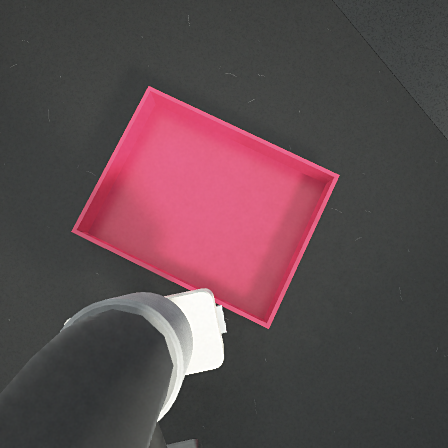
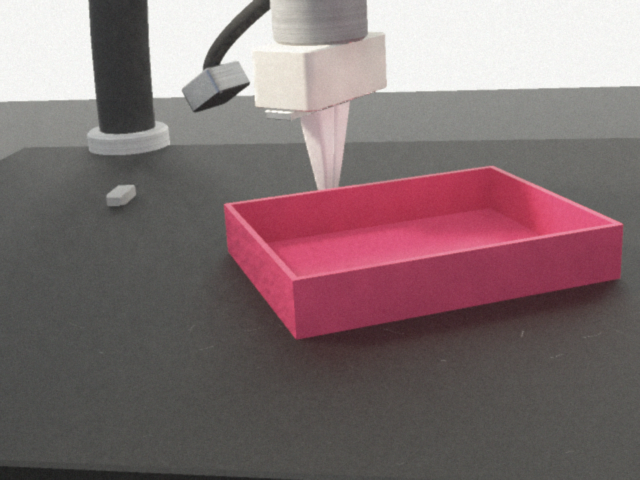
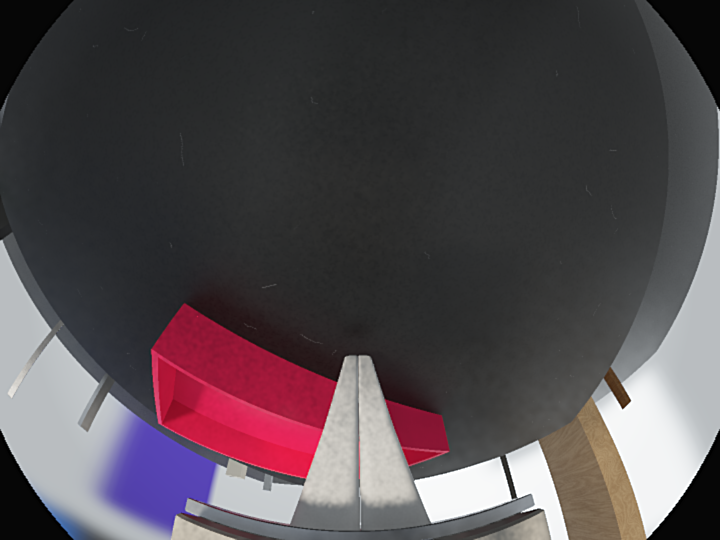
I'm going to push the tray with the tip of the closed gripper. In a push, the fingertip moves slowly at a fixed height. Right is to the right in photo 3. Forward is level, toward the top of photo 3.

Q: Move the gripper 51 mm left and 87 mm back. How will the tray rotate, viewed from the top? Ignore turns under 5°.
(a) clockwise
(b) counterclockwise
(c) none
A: c

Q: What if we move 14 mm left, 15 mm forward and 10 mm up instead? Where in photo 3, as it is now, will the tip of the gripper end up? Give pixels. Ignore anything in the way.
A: [326, 354]

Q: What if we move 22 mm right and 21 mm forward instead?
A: [405, 329]

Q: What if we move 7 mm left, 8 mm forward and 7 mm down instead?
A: [343, 337]

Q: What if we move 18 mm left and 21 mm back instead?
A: [326, 379]

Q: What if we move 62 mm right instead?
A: [470, 350]
